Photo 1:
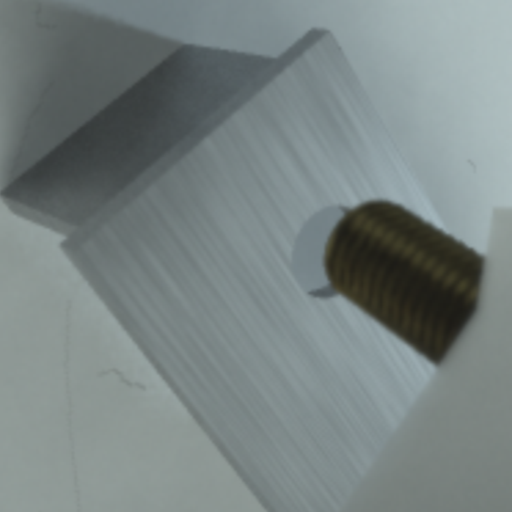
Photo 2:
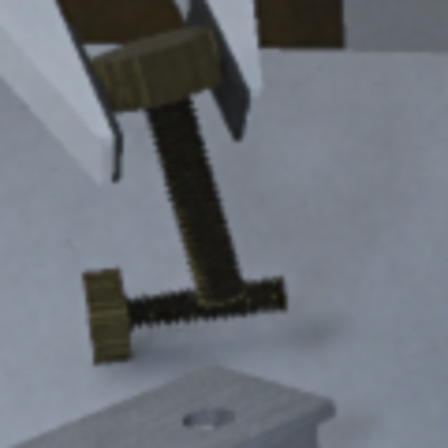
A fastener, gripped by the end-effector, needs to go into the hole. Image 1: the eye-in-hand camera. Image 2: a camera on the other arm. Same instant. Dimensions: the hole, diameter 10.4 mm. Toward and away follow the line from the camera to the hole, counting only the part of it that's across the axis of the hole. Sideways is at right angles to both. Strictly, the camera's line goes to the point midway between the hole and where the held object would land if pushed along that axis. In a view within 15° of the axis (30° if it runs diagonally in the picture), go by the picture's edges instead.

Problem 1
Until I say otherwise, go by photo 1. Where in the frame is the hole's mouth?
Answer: (331, 251)

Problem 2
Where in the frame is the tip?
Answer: (367, 246)

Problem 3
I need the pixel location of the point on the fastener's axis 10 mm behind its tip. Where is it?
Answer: (427, 287)

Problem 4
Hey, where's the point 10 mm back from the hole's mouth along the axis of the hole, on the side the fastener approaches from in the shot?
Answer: (386, 270)

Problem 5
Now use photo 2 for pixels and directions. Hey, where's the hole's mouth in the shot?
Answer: (208, 418)

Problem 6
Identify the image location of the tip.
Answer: (223, 298)

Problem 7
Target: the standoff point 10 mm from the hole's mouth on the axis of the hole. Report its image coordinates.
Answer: (203, 369)

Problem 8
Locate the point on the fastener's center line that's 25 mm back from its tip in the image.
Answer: (188, 175)

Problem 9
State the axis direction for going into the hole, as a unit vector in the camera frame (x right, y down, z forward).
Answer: [0.09, 0.94, 0.34]

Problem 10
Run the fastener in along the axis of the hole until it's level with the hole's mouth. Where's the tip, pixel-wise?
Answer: (232, 395)

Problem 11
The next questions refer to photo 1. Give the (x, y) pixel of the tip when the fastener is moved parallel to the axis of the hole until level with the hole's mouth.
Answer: (251, 209)

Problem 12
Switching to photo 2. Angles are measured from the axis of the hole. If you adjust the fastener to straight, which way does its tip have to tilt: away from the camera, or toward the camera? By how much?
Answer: Away from the camera, 3 degrees

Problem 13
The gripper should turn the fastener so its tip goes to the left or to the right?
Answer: So the tip goes to the left.

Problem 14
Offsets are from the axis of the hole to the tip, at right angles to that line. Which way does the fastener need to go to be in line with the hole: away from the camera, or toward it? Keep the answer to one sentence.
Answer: It needs to go toward the camera.

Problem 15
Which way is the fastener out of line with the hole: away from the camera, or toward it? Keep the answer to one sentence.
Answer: It is out of line away from the camera.

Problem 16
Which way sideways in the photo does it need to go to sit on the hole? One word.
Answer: left

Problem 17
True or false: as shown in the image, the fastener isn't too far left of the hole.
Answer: True
